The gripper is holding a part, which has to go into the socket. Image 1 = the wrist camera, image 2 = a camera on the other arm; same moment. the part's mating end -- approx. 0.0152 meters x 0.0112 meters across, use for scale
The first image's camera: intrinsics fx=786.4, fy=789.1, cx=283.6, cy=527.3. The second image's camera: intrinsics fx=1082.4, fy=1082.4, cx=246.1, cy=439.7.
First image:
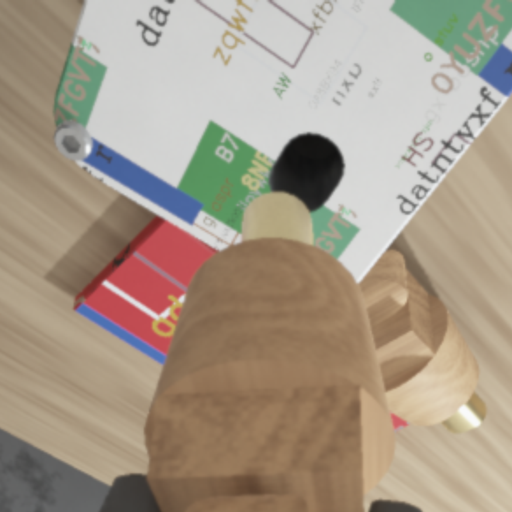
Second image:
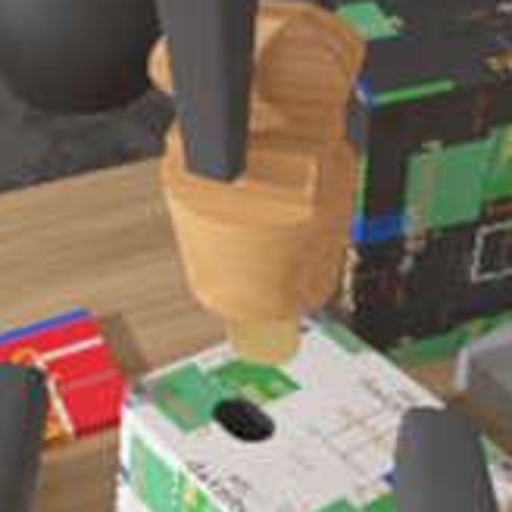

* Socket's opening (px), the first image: (306, 174)
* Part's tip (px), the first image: (278, 230)
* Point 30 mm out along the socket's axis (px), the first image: (278, 274)
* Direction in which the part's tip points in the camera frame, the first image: [0.02, -0.86, 0.50]
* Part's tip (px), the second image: (264, 347)
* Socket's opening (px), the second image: (243, 420)
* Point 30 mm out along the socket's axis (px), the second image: (262, 312)
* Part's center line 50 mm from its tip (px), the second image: (259, 141)
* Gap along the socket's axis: 20.3 mm
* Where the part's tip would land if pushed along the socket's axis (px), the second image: (252, 417)
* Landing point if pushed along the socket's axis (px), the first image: (297, 166)

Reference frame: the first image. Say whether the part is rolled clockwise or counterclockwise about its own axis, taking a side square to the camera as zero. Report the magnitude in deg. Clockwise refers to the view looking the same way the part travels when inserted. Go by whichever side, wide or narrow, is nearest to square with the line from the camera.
Counterclockwise, 8 degrees

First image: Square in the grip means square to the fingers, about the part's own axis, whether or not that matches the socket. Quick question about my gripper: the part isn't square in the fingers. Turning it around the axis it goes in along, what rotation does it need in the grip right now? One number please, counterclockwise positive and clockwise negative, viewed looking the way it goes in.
-10°

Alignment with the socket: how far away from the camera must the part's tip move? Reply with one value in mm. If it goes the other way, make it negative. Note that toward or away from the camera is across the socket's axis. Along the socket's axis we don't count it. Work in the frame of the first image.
+1.0

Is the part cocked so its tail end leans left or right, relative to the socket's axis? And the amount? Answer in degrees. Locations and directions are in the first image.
Right, 9 degrees

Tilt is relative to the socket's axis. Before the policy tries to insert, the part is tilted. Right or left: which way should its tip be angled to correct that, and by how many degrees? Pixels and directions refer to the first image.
Right, 9 degrees

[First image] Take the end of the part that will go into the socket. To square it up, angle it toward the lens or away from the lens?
Away from the lens

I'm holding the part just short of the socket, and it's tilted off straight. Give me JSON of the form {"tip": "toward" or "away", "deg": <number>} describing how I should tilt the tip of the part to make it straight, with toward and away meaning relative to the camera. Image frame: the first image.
{"tip": "away", "deg": 4}

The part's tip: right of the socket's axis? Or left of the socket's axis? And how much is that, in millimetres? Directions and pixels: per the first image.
Left, 1.9 mm

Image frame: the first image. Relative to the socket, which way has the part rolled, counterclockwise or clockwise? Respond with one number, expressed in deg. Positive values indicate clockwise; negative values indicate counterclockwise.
-35

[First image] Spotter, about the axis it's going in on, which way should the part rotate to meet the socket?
Clockwise

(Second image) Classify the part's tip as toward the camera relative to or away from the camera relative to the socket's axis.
Away
